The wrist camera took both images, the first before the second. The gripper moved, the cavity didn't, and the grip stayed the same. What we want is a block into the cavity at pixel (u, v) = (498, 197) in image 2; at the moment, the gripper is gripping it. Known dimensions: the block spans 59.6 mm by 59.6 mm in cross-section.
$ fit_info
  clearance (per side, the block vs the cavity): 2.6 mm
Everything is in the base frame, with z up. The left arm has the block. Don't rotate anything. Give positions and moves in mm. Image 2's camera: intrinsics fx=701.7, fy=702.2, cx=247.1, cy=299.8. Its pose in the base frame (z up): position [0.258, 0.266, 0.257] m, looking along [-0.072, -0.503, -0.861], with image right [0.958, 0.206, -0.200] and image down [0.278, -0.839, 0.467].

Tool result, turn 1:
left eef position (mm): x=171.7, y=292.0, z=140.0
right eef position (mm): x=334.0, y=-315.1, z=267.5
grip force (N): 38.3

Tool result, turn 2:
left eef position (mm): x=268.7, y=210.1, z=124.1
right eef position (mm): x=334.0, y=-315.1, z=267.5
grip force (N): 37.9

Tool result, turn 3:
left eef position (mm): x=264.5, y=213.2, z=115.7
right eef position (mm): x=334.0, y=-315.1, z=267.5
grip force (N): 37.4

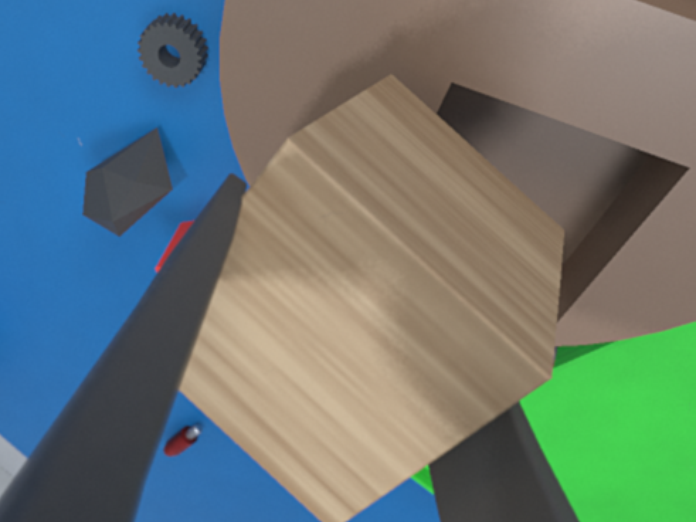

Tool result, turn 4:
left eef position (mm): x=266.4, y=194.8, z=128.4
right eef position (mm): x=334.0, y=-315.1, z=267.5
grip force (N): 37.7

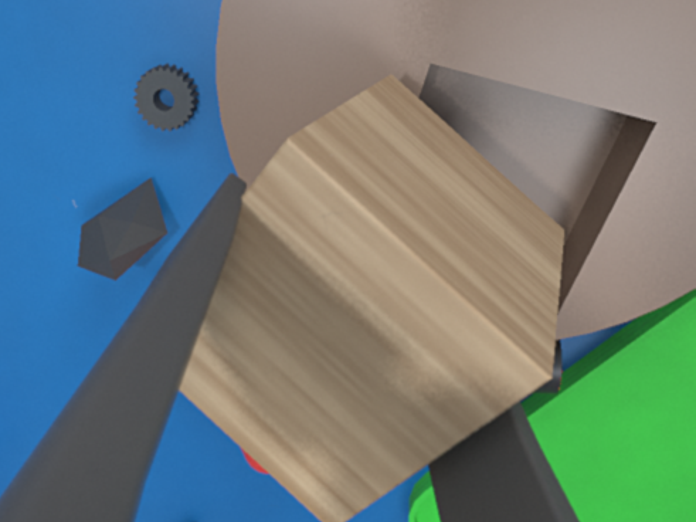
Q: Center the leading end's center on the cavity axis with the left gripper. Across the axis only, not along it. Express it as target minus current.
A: x=27.8, y=8.0, z=0.0

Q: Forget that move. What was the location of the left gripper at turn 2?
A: x=268.7, y=210.1, z=124.1
